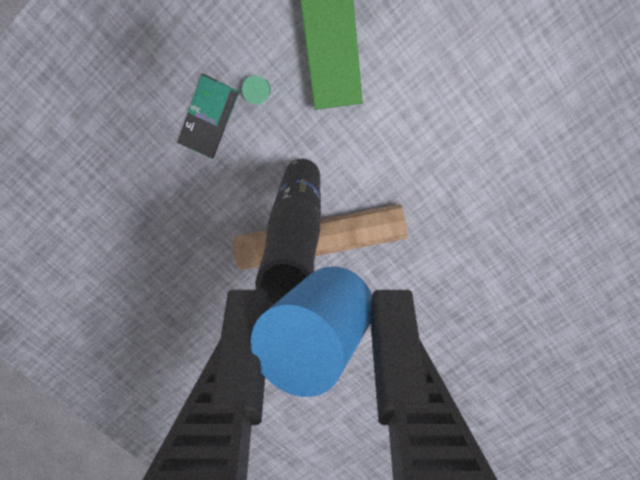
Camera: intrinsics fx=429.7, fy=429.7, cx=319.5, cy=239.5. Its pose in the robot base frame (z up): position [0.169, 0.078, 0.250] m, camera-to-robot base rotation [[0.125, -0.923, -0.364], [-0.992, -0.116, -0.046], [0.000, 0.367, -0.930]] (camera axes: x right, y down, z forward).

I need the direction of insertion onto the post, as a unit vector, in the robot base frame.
[0.00, 0.00, -1.00]

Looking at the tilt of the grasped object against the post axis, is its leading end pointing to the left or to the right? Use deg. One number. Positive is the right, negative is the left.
20.3

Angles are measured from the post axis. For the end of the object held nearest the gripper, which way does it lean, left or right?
left

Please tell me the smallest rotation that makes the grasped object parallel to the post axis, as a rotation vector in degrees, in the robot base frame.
[21, -5, 0]

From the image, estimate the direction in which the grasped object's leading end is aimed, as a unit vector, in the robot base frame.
[-0.08, -0.35, -0.93]

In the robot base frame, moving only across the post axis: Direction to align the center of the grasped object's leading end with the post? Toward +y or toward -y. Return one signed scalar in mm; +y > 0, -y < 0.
15

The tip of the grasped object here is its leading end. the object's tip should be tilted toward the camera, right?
yes

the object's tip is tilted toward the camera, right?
no

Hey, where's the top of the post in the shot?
(284, 285)

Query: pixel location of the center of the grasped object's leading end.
(336, 303)

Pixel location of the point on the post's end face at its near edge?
(284, 259)

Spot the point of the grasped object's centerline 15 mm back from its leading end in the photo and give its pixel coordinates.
(317, 326)

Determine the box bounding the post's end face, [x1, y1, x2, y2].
[254, 259, 313, 311]

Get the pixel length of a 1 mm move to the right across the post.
3.5

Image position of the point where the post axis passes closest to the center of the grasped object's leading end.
(281, 301)

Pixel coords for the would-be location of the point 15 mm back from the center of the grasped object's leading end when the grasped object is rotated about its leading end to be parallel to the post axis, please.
(339, 335)

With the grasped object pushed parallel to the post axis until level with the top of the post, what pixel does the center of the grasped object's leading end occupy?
(335, 287)
